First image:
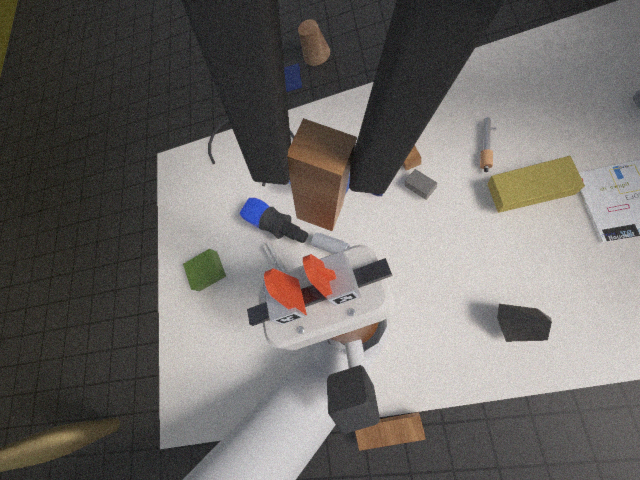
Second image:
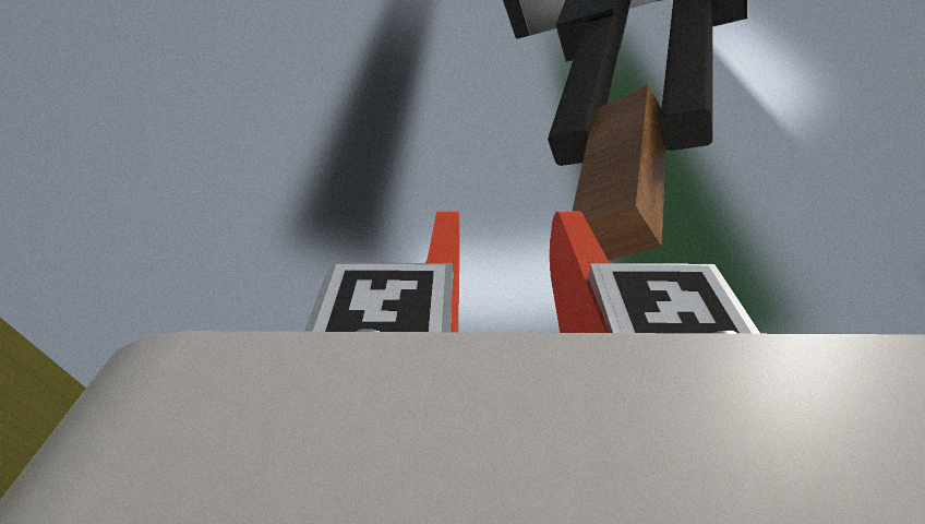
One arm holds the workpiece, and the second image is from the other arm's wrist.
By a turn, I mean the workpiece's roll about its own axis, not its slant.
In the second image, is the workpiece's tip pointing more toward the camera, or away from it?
toward
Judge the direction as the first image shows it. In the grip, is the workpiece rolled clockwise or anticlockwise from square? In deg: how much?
16° clockwise
